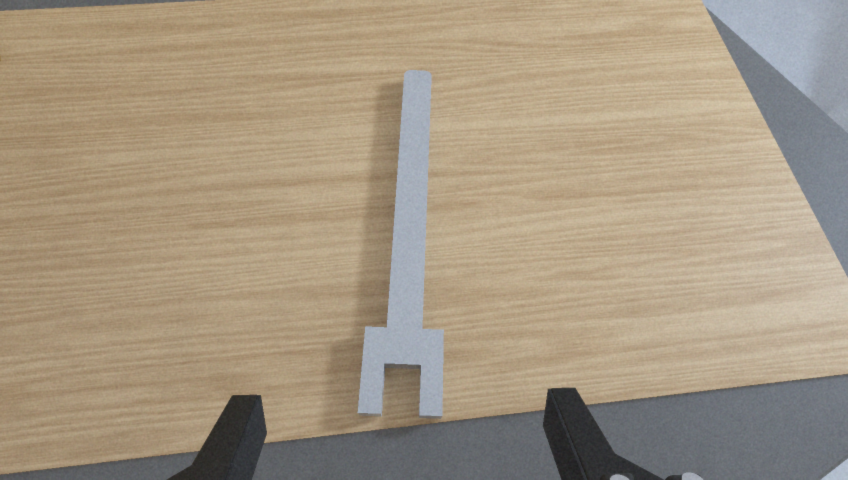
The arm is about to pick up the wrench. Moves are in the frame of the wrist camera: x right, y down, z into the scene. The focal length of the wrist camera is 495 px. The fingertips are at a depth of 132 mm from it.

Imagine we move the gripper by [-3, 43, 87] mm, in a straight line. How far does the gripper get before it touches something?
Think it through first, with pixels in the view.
Path of the gripper's tip: [406, 410] to [406, 439]
Height above the table: 89 mm to -9 mm
After 84 mm, a finger hits the table at [497, 446].
Answer: About 84 mm

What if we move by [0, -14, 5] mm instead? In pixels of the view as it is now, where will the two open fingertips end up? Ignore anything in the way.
[270, 357] and [540, 352]

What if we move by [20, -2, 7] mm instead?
[344, 398] and [609, 392]

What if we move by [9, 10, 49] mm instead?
[333, 394] and [537, 389]

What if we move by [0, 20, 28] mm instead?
[292, 446] and [523, 440]

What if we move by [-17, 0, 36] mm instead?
[248, 376] and [470, 371]

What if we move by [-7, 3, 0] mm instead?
[238, 424] and [519, 417]

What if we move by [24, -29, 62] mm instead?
[376, 284] and [566, 281]
